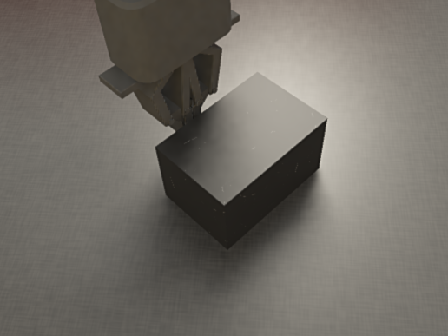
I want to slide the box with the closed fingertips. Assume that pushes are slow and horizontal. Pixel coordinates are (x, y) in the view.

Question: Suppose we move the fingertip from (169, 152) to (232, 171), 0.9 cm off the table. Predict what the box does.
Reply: It slides along with almost no turn.
